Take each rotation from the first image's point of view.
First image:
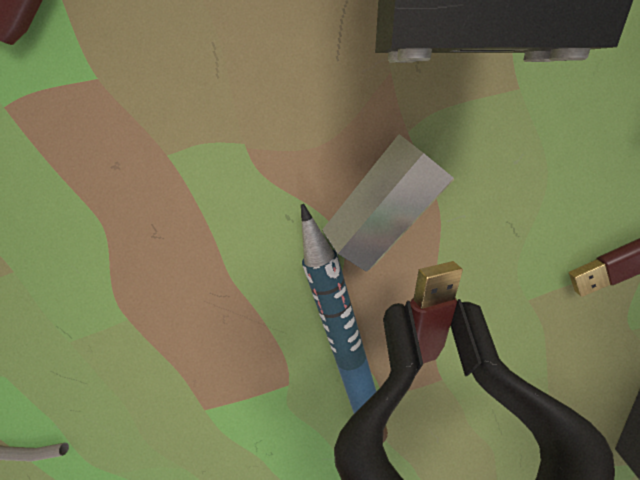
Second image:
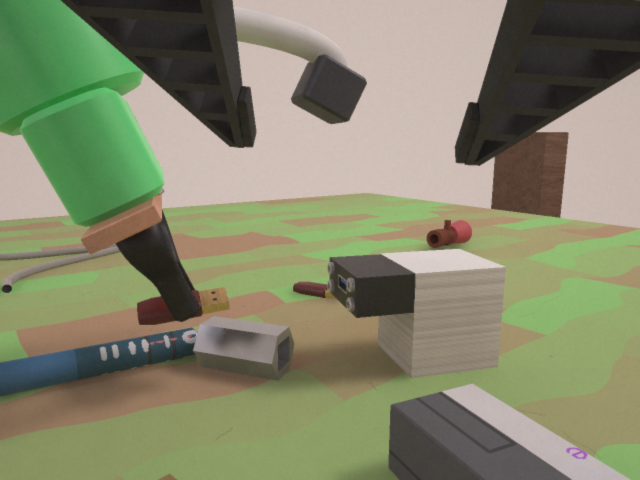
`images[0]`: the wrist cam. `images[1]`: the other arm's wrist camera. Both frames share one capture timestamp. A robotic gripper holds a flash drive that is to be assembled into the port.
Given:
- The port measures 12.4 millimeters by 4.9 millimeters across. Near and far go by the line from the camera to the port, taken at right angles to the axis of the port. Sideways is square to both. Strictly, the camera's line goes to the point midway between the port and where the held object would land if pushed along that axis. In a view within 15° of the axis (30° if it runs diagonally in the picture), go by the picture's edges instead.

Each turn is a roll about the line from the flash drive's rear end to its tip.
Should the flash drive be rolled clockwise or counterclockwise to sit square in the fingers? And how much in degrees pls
clockwise, 17°
